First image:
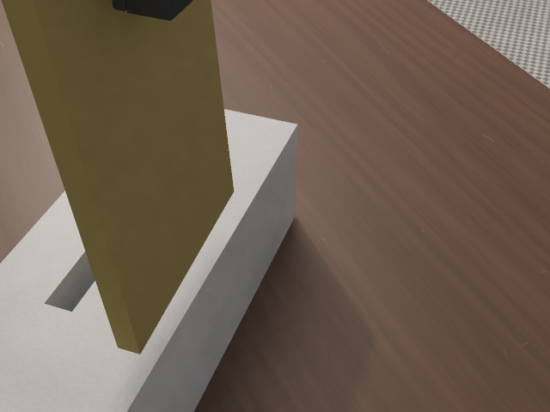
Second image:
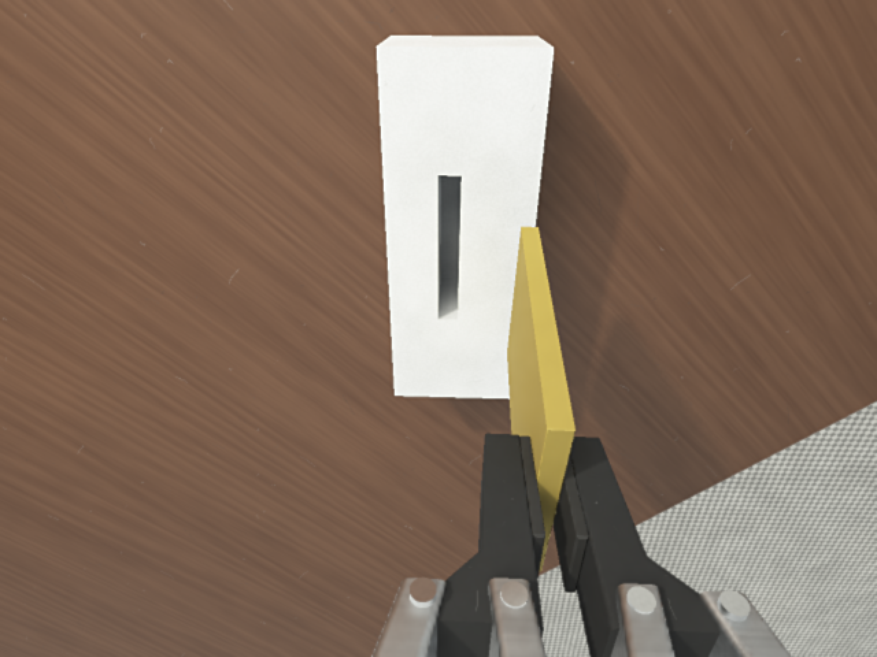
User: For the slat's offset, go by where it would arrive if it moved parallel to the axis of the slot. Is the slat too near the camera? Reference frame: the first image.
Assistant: Yes
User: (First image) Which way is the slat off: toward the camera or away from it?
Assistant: Toward the camera, 23.4 mm.
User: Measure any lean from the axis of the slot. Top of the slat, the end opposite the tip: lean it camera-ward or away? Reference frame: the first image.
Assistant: Away
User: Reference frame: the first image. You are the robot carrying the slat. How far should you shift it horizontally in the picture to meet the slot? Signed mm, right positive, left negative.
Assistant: -15.3 mm
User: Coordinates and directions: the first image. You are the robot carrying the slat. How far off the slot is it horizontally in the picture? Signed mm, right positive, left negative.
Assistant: +15.3 mm
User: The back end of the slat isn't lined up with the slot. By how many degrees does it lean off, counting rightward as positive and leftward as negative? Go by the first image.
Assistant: -3.9°
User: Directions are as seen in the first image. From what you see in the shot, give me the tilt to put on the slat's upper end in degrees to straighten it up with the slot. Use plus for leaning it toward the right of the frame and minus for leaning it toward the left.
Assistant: 3.9°
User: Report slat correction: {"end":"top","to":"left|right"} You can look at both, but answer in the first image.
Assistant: {"end":"top","to":"right"}
